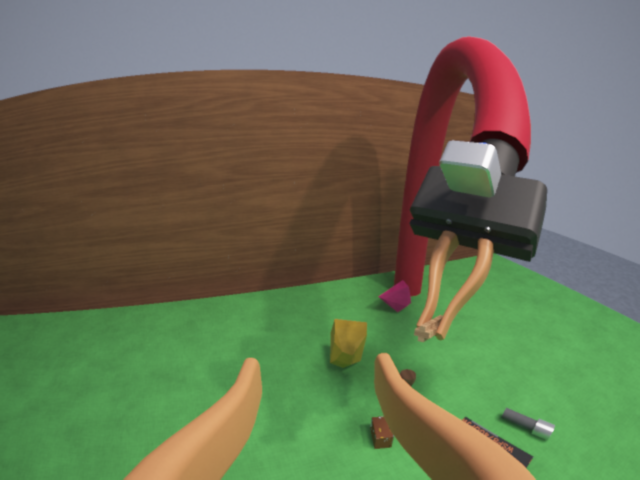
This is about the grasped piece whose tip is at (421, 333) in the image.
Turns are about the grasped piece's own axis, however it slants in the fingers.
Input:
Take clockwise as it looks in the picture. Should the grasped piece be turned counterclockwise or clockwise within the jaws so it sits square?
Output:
Clockwise
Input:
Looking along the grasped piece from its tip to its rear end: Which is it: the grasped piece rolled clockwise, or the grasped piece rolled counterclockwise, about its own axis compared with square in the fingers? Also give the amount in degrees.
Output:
6.5 degrees counterclockwise
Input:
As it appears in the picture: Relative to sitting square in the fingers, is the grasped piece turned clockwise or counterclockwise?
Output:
Counterclockwise
